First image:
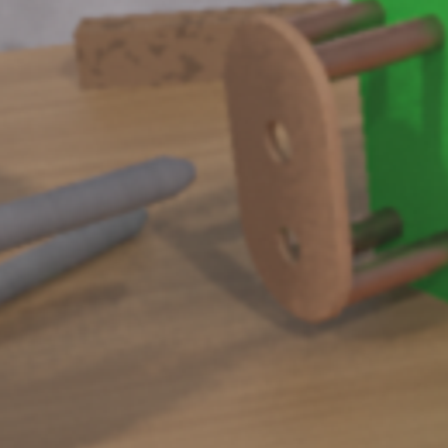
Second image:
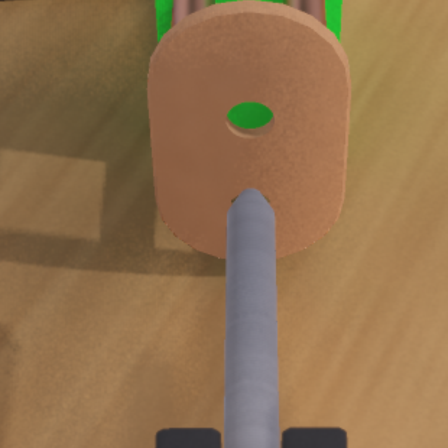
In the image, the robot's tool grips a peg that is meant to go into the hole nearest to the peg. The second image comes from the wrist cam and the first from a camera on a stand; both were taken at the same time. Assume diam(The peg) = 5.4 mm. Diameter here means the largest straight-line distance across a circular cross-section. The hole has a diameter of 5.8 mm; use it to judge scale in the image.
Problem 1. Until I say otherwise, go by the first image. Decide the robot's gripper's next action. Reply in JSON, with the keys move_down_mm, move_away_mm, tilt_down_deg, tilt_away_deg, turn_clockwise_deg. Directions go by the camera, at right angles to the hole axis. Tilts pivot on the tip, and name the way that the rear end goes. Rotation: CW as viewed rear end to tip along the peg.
{"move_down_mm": 0.0, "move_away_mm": 0.0, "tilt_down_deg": 0, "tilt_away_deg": 0, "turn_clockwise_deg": 0}
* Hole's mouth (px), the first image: x=277, y=142
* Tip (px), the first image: x=191, y=169
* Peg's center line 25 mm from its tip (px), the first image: x=6, y=227
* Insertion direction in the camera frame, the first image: [0.76, -0.29, 0.58]
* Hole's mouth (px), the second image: x=250, y=120
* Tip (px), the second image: x=250, y=196
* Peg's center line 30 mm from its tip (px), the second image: x=251, y=410
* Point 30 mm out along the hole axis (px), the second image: x=251, y=310
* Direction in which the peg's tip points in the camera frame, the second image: [-0.01, -0.73, 0.69]
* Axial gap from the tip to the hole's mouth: 12.9 mm
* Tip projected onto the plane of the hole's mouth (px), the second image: x=250, y=120
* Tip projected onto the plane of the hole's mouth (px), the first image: x=277, y=142
